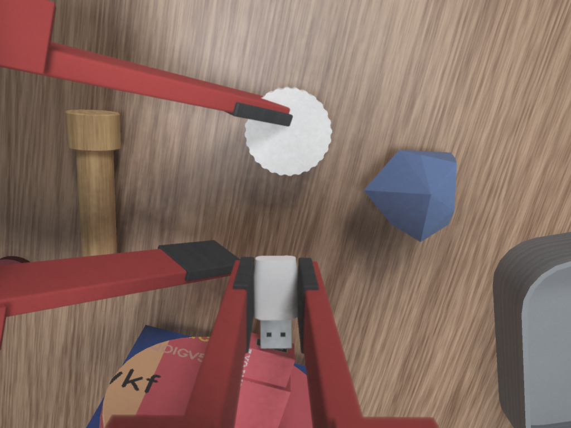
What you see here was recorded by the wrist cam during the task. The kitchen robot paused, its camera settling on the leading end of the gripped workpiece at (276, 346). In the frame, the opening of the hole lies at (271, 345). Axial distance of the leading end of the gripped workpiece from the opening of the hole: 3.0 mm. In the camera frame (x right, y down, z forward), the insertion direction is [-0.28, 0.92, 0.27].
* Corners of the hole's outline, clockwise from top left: (257, 338), (286, 345), (286, 352), (256, 344)
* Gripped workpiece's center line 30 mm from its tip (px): (275, 270)
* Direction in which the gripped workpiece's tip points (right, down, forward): [0.00, 0.99, 0.14]
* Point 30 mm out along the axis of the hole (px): (293, 278)
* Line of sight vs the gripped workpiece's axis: 65 deg
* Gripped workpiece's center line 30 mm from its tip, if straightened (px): (298, 277)
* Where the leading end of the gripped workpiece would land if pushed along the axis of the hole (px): (274, 352)

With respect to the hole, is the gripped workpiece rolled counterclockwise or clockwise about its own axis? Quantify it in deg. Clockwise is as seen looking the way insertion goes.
0 deg

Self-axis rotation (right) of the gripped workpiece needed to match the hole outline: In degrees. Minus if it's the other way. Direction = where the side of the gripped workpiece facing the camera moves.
0

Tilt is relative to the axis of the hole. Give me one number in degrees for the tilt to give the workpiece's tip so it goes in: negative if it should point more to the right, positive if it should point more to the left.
+18°

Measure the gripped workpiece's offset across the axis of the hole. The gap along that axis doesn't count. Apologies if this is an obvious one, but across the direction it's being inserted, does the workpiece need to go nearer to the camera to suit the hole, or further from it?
further

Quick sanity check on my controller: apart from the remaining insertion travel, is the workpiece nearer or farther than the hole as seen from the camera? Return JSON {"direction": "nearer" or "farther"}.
{"direction": "nearer"}

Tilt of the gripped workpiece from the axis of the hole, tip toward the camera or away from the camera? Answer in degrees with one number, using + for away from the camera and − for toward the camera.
-6

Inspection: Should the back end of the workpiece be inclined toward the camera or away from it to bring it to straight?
The back end should be inclined 6° toward the camera.
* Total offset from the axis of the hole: 4.7 mm
